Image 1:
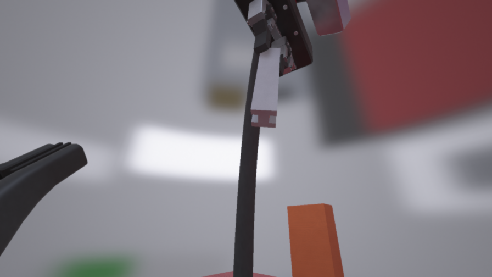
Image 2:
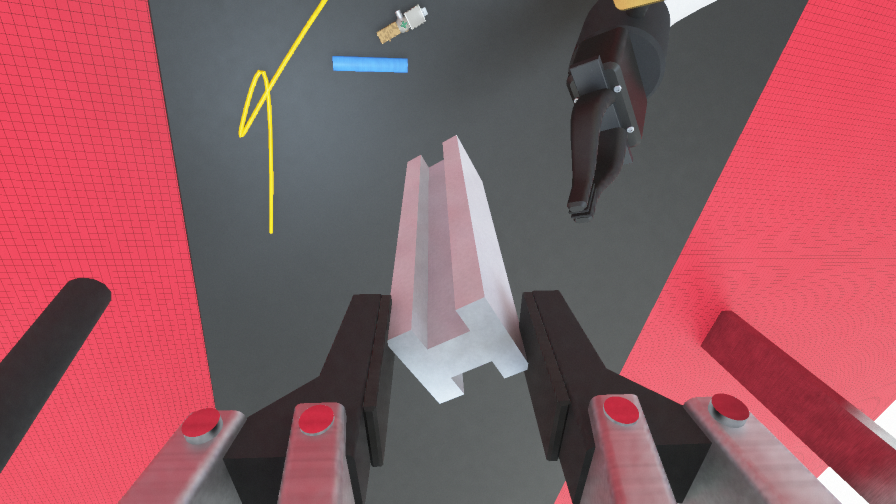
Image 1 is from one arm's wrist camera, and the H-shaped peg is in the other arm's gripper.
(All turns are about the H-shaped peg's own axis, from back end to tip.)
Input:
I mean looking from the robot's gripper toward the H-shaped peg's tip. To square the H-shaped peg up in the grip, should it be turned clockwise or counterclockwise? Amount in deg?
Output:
29° clockwise

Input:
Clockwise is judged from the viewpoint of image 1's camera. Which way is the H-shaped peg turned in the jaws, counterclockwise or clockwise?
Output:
Clockwise
